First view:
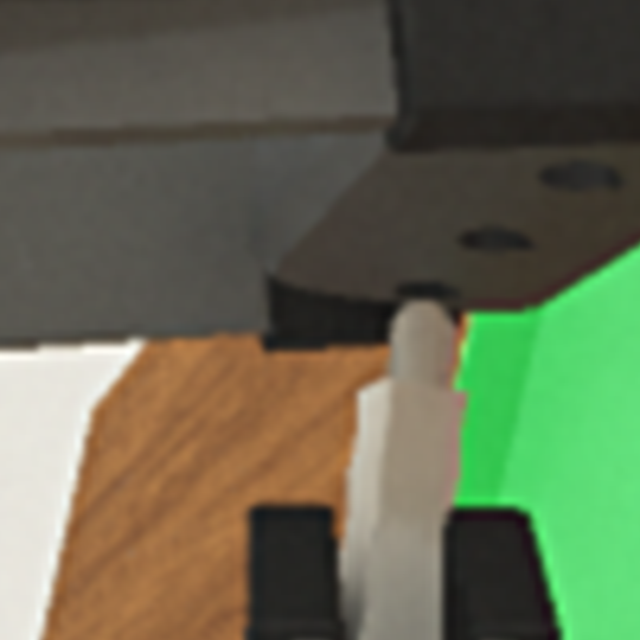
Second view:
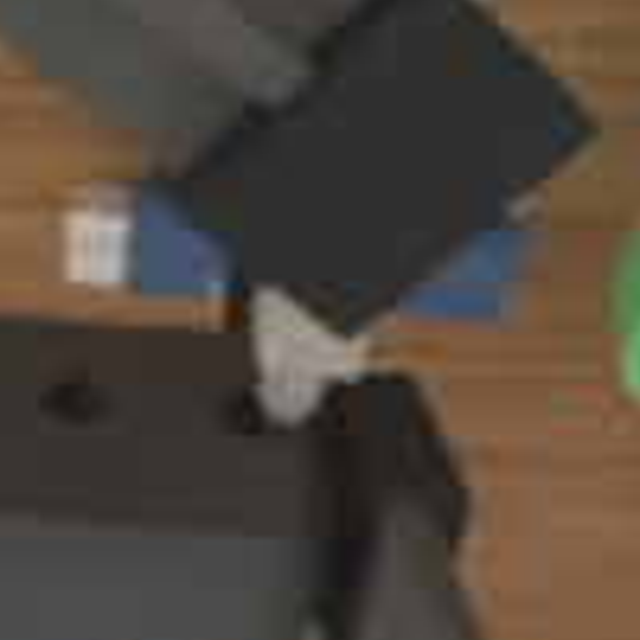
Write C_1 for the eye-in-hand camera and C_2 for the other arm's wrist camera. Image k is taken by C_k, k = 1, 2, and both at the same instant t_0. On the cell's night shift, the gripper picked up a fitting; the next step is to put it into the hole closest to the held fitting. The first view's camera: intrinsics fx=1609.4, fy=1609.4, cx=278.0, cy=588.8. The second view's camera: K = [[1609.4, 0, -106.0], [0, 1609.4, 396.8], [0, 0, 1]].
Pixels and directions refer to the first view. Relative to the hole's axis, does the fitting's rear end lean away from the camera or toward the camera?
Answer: Away
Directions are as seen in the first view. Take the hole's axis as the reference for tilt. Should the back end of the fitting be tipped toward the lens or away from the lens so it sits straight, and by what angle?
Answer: Toward the lens, 3°
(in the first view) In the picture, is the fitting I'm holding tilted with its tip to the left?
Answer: No
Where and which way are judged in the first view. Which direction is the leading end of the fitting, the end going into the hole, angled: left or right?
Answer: right
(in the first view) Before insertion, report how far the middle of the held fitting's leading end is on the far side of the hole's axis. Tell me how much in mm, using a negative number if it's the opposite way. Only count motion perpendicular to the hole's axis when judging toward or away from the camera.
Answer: +2.9
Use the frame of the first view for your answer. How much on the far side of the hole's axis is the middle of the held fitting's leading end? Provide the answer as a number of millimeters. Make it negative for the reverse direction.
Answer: +2.9
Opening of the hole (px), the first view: (426, 291)
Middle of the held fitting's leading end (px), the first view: (422, 305)
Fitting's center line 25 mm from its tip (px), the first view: (393, 571)
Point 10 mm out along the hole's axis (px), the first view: (420, 398)
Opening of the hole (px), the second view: (251, 415)
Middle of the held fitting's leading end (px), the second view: (284, 409)
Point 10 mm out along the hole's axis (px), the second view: (268, 327)
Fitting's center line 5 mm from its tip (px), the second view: (297, 367)
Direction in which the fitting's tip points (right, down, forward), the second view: [-0.05, 0.71, 0.71]
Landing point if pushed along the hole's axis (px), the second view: (283, 412)
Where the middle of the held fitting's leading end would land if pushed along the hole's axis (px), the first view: (423, 300)
